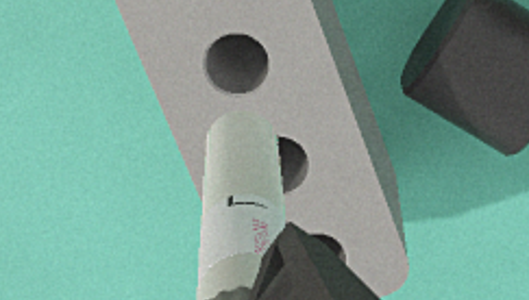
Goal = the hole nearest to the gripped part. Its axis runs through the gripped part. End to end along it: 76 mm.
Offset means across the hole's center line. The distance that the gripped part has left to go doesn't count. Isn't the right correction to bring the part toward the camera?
Yes
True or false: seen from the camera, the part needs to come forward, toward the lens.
True
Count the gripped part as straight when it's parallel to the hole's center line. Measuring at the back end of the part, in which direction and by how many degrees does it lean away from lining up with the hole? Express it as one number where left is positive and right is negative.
-4°
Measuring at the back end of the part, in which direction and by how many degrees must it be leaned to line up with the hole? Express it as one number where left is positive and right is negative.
+4°
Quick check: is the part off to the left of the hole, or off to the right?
It's off to the right.
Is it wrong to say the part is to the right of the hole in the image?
No
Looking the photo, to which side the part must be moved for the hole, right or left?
Left
